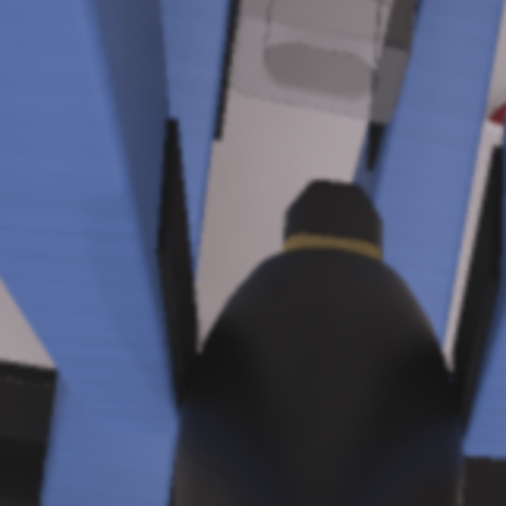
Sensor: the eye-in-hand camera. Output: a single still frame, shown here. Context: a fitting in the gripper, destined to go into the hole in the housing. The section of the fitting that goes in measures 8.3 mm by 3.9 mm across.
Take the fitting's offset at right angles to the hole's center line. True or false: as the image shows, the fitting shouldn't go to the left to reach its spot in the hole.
False

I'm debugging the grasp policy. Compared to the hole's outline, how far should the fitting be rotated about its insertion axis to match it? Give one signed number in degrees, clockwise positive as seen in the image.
4.7°

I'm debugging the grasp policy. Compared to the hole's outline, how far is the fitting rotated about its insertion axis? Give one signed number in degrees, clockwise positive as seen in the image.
-4.7°

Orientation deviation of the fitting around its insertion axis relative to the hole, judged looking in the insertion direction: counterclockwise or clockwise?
counterclockwise

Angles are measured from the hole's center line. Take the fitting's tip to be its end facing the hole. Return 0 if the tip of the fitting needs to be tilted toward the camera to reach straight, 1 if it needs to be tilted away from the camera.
0

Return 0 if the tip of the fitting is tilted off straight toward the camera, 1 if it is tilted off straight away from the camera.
1

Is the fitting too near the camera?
No

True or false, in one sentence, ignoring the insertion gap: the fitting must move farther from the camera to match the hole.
False, it must not move farther from the camera.
